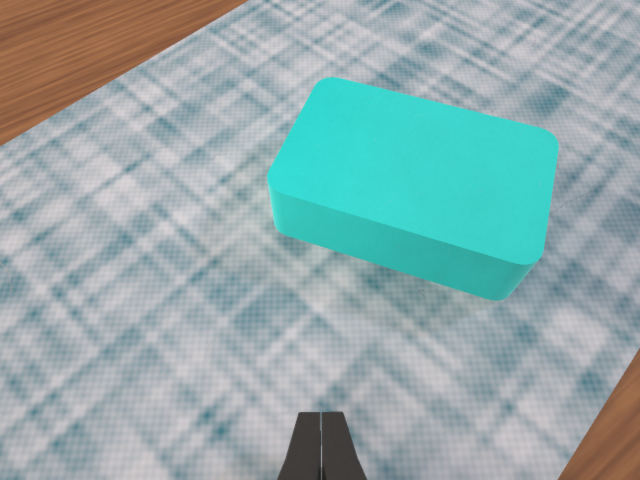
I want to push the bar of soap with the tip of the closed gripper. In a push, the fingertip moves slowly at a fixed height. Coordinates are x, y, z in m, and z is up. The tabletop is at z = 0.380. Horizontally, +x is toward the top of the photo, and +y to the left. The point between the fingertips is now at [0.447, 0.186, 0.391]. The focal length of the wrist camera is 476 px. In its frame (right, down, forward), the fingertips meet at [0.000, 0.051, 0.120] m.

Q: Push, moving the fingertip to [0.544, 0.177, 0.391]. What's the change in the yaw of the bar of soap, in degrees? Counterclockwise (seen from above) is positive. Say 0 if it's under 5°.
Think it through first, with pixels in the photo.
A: The push goes from [321, 441] to [347, 147].
In the photo, it goes mostly up.
The center of mass is at [409, 182].
The push's line passes left of the center of mass.
Pushing up, left of the center of mass, turns it clockwise.
Answer: -42

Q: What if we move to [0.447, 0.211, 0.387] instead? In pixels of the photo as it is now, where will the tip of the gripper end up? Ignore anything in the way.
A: [225, 443]
